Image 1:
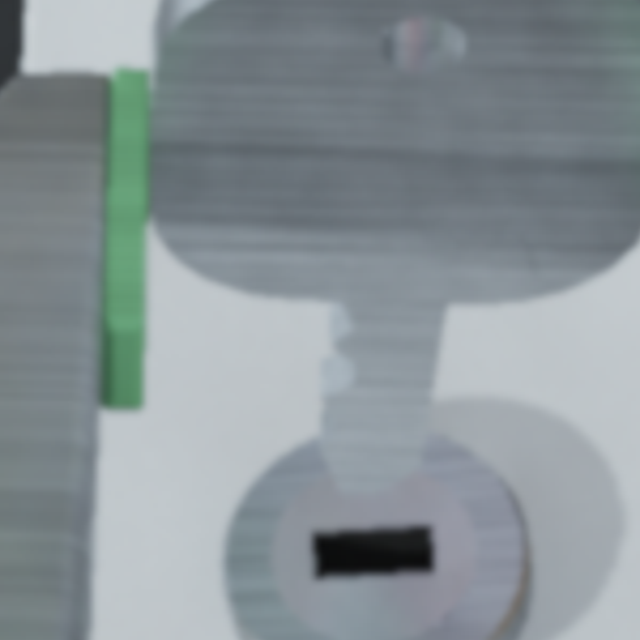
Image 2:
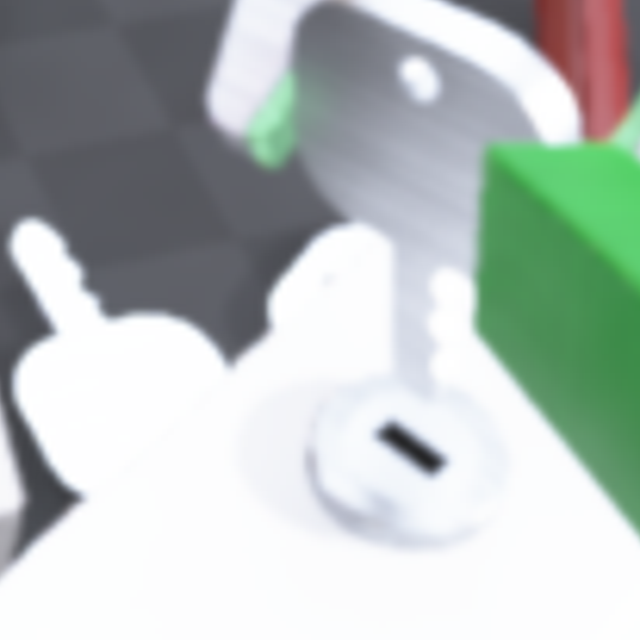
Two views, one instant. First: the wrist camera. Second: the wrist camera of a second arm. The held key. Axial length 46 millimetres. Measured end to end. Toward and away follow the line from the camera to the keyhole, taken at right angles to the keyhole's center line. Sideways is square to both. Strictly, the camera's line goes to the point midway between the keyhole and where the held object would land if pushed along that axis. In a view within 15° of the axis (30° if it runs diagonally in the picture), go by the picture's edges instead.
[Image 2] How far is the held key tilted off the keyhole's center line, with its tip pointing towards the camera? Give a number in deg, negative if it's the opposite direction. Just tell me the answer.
2

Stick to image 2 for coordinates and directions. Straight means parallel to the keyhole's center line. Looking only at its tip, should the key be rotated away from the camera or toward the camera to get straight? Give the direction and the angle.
Away from the camera, 2°

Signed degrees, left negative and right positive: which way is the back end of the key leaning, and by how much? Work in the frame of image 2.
-10°

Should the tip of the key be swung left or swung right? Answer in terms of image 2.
It should be swung left.

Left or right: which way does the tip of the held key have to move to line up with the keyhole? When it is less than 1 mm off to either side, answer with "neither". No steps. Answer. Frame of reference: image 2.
neither

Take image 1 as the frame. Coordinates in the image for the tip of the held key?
[357, 476]

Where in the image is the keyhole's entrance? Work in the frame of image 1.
[373, 552]

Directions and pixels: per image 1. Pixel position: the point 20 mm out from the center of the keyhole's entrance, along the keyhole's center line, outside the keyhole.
[341, 380]

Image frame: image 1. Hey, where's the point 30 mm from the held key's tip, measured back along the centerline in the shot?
[402, 155]

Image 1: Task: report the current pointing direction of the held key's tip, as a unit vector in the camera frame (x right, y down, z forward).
[0.01, 0.61, 0.79]

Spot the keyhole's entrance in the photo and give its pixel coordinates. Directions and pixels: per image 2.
[411, 448]

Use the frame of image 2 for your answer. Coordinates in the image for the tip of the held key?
[428, 392]

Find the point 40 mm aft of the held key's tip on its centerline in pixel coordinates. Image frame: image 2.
[430, 71]

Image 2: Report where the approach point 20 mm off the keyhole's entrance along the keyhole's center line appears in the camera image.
[448, 320]

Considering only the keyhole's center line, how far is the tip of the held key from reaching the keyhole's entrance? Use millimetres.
9.2 mm

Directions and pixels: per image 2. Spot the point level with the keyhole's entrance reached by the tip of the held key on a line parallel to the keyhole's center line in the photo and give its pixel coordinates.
[411, 449]

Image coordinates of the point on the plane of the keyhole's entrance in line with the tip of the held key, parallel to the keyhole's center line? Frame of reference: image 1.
[371, 551]

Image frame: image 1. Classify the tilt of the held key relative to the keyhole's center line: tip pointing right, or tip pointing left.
Left

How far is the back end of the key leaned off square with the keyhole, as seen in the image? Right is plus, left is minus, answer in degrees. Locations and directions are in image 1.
10°

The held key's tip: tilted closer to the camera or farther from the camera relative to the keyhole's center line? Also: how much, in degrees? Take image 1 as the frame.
Closer, 1°

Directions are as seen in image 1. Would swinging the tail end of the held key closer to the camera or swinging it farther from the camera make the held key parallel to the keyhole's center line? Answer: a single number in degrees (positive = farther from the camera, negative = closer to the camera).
-1
